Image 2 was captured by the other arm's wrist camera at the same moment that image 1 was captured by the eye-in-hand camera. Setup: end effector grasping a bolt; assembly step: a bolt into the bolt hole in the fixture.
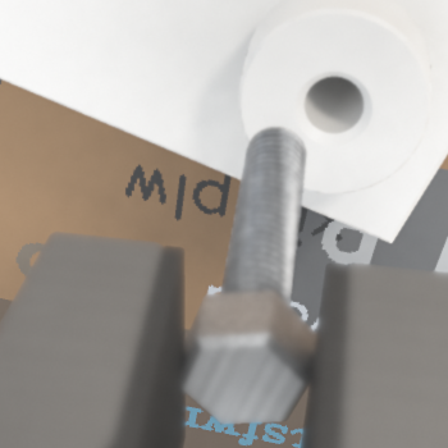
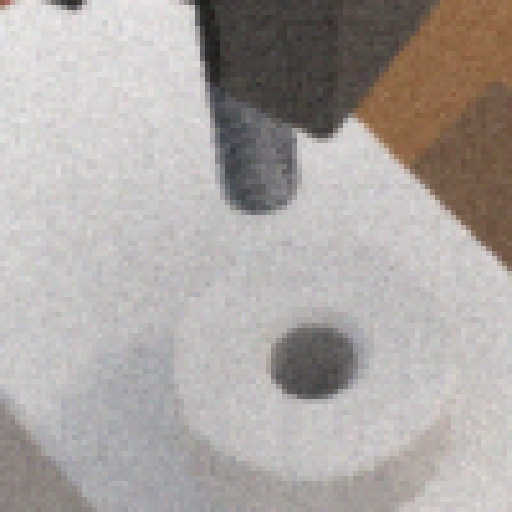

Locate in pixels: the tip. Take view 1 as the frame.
[276, 152]

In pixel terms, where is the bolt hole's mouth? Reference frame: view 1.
[333, 109]

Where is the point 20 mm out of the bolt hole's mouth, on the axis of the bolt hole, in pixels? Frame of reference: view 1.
[323, 210]

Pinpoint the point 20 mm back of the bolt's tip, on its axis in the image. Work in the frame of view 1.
[258, 282]

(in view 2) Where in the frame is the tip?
[260, 183]

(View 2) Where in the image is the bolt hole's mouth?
[312, 354]

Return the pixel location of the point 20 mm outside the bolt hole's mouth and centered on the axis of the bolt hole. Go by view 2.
[297, 192]

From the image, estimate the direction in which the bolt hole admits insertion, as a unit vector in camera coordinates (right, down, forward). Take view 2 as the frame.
[-0.01, 0.69, 0.73]

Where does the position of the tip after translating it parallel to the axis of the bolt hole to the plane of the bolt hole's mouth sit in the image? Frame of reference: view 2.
[272, 301]

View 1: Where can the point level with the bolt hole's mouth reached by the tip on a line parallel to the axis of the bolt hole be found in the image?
[288, 83]

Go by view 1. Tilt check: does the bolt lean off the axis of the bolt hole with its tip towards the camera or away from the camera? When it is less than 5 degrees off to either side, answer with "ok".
ok

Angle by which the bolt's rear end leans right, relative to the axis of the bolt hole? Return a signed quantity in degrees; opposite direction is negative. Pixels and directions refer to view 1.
1

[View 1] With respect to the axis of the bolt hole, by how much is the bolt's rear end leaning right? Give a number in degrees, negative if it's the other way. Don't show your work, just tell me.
1

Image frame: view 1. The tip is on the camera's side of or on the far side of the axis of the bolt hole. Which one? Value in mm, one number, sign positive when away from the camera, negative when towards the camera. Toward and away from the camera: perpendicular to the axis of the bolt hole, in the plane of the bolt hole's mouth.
-2

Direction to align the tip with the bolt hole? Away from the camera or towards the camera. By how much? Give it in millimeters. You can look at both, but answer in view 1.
2 mm away

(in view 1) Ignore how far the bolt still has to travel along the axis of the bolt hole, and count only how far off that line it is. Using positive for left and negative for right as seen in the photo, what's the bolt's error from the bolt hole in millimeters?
+5 mm
